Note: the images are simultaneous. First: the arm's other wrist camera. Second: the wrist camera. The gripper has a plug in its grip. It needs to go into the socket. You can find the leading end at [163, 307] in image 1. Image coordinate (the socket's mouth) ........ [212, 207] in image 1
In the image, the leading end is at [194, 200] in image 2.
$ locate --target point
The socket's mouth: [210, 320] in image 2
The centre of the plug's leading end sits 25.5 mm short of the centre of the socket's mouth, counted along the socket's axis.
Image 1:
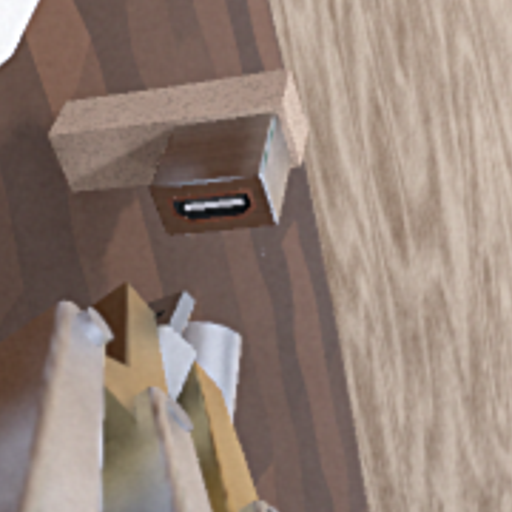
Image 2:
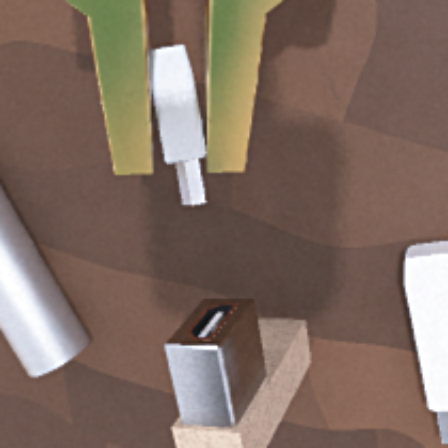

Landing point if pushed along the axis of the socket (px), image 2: [216, 313]

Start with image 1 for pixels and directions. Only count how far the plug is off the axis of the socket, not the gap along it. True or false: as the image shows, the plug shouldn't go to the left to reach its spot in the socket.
True

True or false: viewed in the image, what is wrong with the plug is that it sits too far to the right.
False
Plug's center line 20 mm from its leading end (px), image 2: [177, 102]
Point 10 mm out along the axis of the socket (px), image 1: [201, 243]

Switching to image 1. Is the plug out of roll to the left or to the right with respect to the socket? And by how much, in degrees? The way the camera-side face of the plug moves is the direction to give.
Left, 24.1°

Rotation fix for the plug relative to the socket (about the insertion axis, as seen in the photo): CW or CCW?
CW
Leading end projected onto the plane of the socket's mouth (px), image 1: [195, 209]

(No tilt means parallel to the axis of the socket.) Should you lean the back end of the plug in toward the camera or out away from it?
toward

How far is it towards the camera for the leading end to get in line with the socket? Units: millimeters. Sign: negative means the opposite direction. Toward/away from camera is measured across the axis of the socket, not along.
2

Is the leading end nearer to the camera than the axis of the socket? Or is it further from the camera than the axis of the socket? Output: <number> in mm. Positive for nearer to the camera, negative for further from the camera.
-2
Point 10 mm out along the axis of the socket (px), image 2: [202, 277]
